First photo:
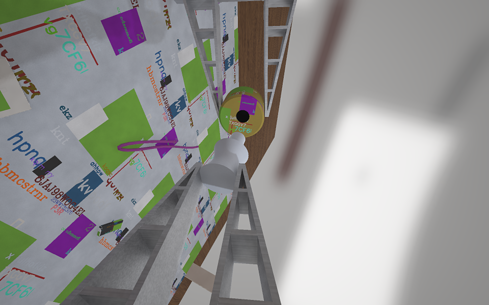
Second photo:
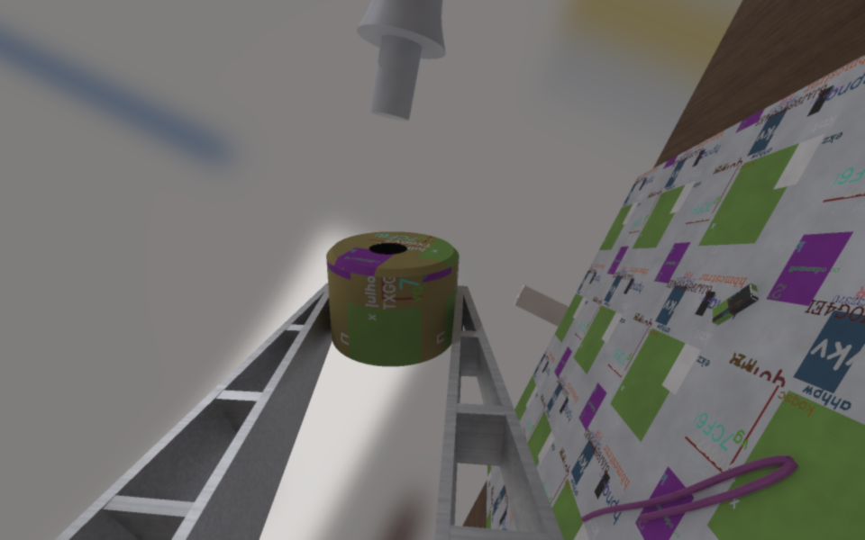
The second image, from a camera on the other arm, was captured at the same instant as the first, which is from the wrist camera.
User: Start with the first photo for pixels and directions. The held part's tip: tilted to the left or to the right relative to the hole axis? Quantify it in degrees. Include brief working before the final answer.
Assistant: Tip at [238, 137]
30 mm back along its center line: [222, 171]
If it were straight, that would be at [231, 166]
The difference has a component of 7.7 px to the left
At about 2.1 px/mm, that's 7.7 / 2.1 = 3.7 mm
Its tail end leans asin(3.7 / 30) = 7° that way, so its tip points to the right
=> right, 7°
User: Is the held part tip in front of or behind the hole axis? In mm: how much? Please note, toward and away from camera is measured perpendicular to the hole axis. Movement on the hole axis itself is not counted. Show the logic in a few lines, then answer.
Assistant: The first photo: tip at [238, 137], hole at [242, 116]
The second photo: tip at [389, 116], hole at [388, 248]
Let g be the gap along the axis, d the offset away from the first photo's camera, and s the offset to the right in the first photo
s ≈ 0.4 mm
In the first photo it looks 12.9 mm out along the axis: 0.37 g + 0.93 d = 12.9
In the second photo it looks 29.5 mm out along the axis: 0.95 g + 0.27 d + 0.14 s = 29.5
Solving: g = 30.5 mm, d = 1.7 mm
=> behind, 1.7 mm
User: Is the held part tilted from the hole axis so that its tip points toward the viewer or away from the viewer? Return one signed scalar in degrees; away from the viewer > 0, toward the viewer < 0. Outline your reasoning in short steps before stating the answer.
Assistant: If it were straight, the held part would be seen about 27° from end-on
It's seen about 37° from end-on
Its tail end leans 37 - 27 = 10° away from the viewer, so its tip points toward the viewer
=> -10
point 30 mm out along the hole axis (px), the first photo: [238, 134]
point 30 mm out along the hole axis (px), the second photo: [387, 118]
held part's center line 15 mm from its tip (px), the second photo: [401, 43]
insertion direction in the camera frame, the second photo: [-0.03, 0.94, 0.35]
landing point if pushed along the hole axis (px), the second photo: [390, 246]
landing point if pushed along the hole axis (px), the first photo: [242, 118]
